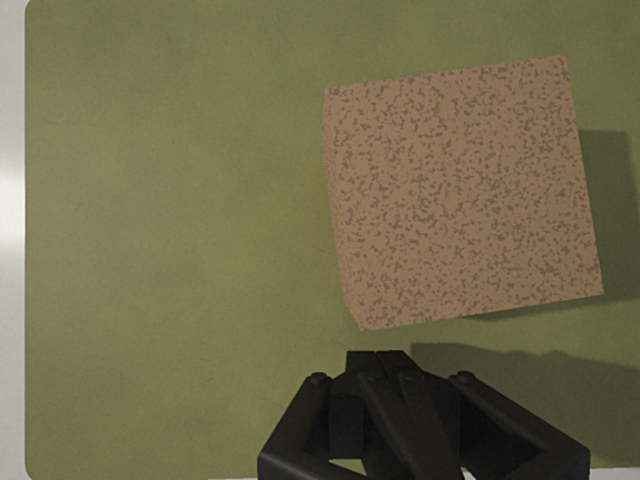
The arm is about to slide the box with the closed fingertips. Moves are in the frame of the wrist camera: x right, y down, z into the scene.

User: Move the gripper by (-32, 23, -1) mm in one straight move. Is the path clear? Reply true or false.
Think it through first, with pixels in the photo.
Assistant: Path of the gripper's tip: (375, 375) to (282, 442)
Height above the table: 27 mm to 27 mm
Nothing is in the way.
Answer: true
